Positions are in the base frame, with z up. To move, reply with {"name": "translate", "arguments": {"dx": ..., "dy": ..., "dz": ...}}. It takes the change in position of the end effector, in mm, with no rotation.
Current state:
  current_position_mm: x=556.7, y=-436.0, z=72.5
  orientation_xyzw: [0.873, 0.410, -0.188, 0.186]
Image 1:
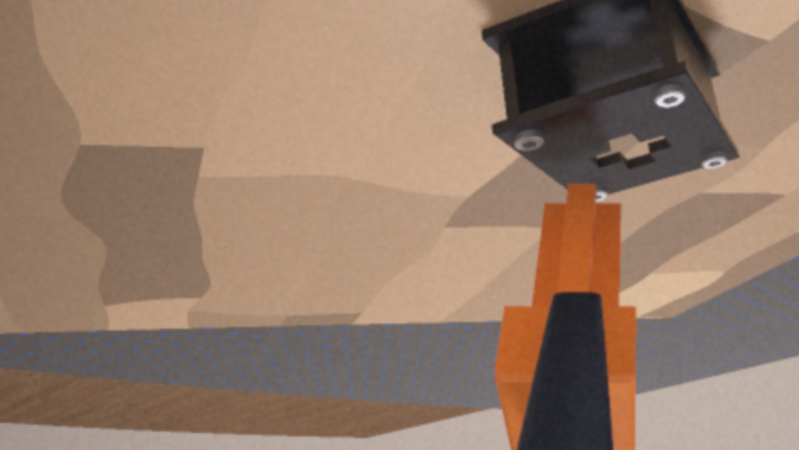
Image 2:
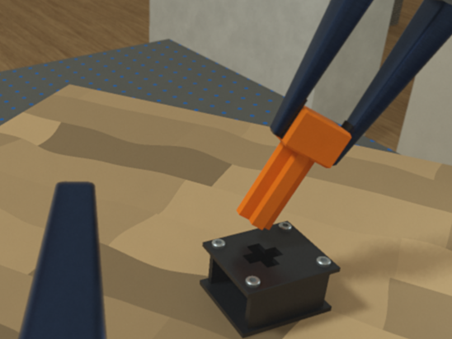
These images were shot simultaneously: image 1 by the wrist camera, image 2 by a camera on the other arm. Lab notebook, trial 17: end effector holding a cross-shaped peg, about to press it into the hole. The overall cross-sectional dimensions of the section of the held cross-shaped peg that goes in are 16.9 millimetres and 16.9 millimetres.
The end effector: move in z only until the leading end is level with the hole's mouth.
{"name": "translate", "arguments": {"dx": 0.0, "dy": 0.0, "dz": -11.4}}
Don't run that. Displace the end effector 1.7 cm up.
{"name": "translate", "arguments": {"dx": 0.0, "dy": 0.0, "dz": 17.0}}
